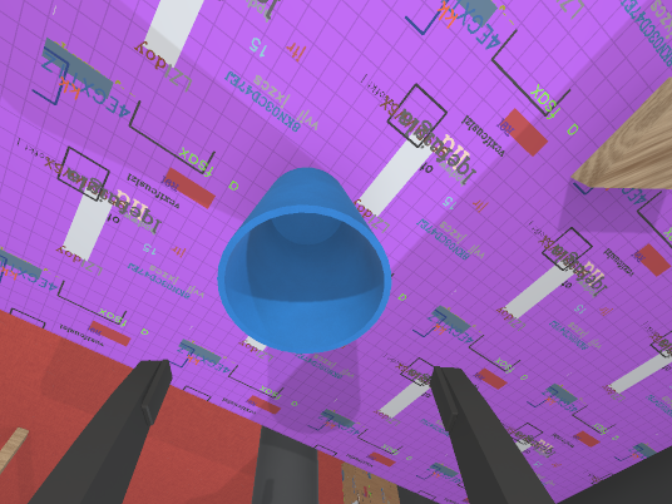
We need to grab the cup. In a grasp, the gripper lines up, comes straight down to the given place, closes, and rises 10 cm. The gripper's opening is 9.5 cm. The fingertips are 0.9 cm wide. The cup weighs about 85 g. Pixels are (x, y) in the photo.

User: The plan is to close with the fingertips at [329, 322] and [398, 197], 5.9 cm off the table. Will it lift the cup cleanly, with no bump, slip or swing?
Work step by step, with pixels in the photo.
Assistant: Way in: clear.
The fingers overlap it by 4.9 cm from their tips.
They meet a corner or a slope.
That's too steep for friction to hold.
Answer: No.
